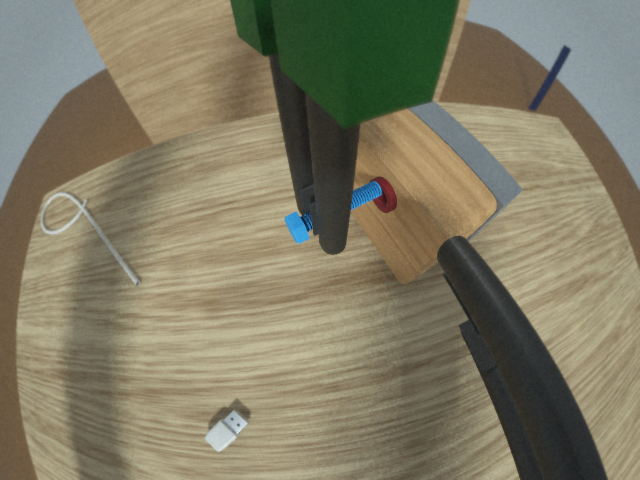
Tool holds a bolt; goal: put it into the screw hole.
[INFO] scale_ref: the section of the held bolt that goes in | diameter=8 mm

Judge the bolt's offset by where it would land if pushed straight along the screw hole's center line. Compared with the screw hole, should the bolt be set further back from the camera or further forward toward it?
Further back

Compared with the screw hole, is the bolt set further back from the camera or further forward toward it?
Further forward

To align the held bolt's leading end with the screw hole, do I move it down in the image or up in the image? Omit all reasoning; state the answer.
down
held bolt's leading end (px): [376, 188]
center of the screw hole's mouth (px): [379, 196]
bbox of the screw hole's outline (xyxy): [374, 188, 385, 204]
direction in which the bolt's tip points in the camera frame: [0.87, -0.45, 0.19]
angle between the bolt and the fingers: 90°
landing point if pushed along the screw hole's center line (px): [383, 185]
